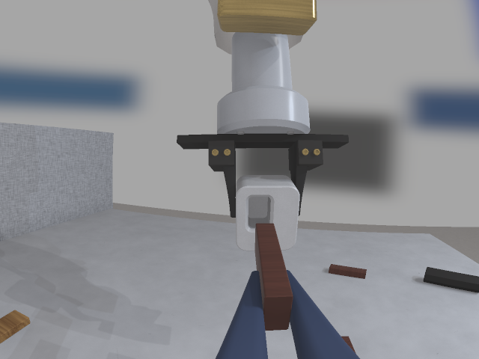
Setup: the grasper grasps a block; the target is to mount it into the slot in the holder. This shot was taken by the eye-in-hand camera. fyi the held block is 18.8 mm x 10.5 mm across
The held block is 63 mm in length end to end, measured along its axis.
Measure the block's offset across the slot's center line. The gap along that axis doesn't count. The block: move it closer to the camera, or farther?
Closer

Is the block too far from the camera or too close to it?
Too far from the camera, by 4.4 mm.
